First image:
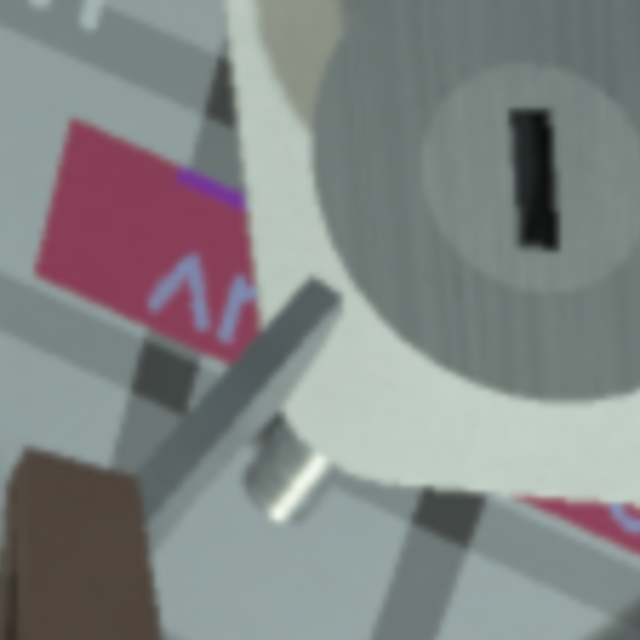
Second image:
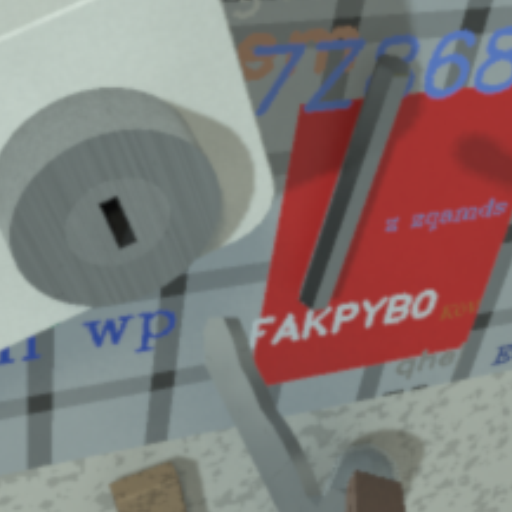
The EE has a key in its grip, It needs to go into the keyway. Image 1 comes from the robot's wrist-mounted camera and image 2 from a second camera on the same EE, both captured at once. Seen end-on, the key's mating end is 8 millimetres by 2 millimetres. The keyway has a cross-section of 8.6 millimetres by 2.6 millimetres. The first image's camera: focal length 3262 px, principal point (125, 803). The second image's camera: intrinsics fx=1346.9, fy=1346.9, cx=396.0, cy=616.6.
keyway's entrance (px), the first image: (535, 179)
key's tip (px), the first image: (317, 317)
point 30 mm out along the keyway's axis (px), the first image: (335, 393)
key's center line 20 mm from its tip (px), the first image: (166, 492)
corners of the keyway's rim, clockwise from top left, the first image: (508, 107), (552, 109), (561, 250), (518, 248)
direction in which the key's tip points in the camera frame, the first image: [0.41, -0.54, 0.73]
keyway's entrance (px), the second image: (118, 222)
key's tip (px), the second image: (213, 324)
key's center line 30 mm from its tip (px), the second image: (307, 507)
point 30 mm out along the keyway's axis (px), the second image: (204, 390)
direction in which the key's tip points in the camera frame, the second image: [-0.41, -0.78, 0.47]
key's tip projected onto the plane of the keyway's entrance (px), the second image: (151, 209)
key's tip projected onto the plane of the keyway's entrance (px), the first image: (460, 172)
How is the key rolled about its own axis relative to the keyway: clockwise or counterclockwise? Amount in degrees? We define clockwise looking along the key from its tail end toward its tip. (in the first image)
clockwise, 32.5 deg
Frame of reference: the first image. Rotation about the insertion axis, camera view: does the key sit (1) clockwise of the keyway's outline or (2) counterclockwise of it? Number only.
1
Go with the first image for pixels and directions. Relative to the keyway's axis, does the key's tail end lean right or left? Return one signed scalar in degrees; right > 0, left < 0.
1.2
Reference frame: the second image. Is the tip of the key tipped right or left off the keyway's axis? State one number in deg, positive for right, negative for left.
0.8
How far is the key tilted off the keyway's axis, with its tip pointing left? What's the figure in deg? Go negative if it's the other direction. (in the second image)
-0.8
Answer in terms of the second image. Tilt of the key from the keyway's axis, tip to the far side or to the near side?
far side
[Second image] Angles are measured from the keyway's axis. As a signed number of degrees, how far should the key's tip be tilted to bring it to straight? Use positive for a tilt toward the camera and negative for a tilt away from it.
+2.2°
